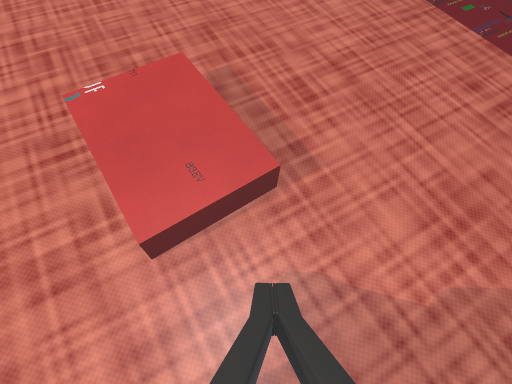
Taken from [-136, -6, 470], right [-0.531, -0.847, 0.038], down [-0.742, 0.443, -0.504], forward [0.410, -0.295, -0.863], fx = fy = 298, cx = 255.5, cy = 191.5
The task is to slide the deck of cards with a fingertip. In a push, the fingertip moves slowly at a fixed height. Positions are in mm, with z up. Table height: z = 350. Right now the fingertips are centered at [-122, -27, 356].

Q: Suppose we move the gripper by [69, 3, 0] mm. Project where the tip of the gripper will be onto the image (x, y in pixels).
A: [185, 165]

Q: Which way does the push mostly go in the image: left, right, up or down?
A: up

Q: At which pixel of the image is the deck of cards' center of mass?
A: [169, 141]

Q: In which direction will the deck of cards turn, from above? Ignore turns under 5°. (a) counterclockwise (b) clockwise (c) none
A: c

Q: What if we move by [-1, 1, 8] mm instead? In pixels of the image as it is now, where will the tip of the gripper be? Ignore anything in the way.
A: [273, 294]
